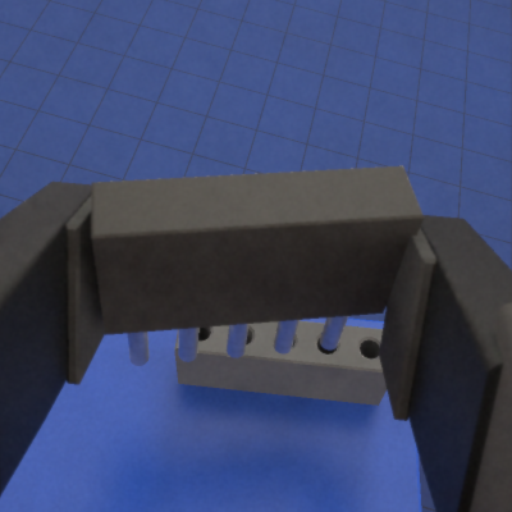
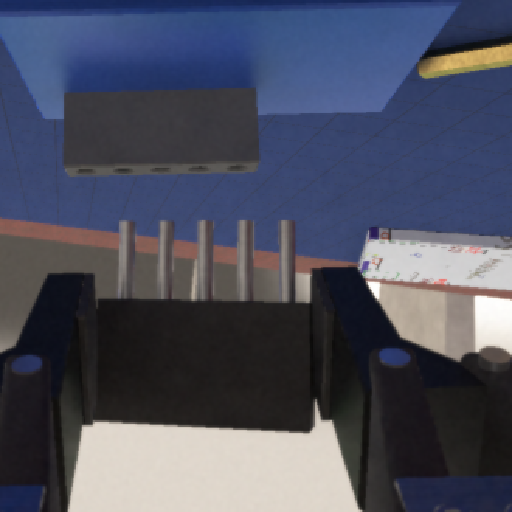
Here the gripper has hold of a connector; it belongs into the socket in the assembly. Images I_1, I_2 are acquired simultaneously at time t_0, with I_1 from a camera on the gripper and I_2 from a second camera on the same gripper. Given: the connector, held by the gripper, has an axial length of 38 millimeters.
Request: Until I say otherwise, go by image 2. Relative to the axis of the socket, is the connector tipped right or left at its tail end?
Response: left
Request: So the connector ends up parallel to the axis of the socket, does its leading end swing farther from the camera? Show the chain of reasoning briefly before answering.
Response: If it were straight, the connector would be seen about 80° from end-on
It's seen about 84° from end-on
Its tail end leans 84 - 80 = 4° farther from the camera, so its leading end points closer to the camera
Final answer: yes
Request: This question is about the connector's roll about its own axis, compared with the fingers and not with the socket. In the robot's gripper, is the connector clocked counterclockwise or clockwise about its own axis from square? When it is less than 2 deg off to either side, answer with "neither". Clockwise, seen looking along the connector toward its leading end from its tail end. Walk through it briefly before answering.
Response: Across its leading end, its midline runs from (121, 221) to (294, 221)
Square in the fingers, that would run from (117, 219) to (294, 223)
So it's rolled about 13° counterclockwise
Final answer: counterclockwise
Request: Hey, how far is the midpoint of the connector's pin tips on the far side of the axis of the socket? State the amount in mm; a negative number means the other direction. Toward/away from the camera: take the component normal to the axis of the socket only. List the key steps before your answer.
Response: Image 2: leading end at (205, 221), socket at (161, 170)
Image 1: leading end at (235, 349), socket at (284, 339)
Let g be the gap along the axis, d the offset away from image 2's camera, and s the offset to the right in image 2
s ≈ 8.7 mm
In image 2 it looks 10.3 mm out along the axis: 0.97 g + 0.24 d - 0.01 s = 10.3
In image 1 it looks -3.2 mm out along the axis: 0.44 g + 0.89 d - 0.09 s = -3.2
Solving: g = 13.0 mm, d = -9.1 mm
Final answer: -9.1
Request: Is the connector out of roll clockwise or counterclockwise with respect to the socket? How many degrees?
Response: 13 deg counterclockwise
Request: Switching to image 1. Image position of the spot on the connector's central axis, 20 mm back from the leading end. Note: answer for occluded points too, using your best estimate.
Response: (245, 281)
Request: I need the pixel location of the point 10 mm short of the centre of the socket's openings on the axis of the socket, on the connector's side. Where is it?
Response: (289, 314)
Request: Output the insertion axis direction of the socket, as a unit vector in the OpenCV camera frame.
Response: [0.00, 0.59, 0.80]
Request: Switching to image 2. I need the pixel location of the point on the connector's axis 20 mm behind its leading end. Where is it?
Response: (204, 325)
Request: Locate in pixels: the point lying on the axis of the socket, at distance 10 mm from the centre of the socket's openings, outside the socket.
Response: (162, 216)
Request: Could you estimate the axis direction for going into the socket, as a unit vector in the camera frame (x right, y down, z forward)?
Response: [-0.02, -0.96, 0.28]
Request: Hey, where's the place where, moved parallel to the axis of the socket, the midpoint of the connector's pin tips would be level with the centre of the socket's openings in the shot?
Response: (203, 158)
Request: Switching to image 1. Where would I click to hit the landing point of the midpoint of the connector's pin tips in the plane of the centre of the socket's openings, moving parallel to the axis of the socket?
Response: (234, 379)
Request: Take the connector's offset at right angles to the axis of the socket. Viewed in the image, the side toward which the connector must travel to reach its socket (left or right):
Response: Right
